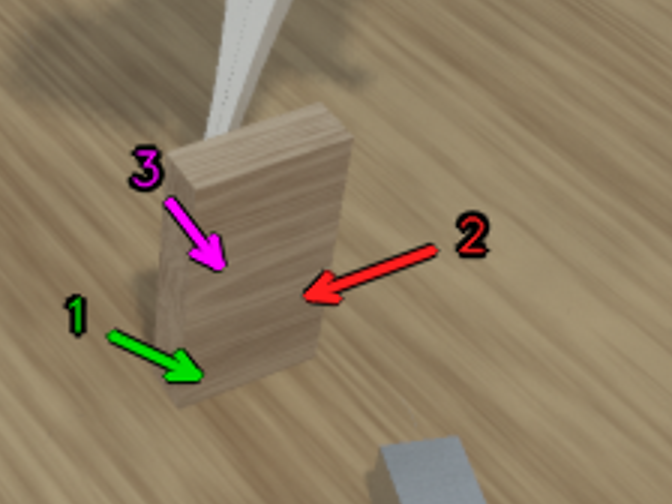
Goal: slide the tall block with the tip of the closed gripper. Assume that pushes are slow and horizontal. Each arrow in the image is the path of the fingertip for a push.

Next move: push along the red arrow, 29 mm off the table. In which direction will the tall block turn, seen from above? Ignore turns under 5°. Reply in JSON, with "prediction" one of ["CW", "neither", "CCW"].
{"prediction": "neither"}
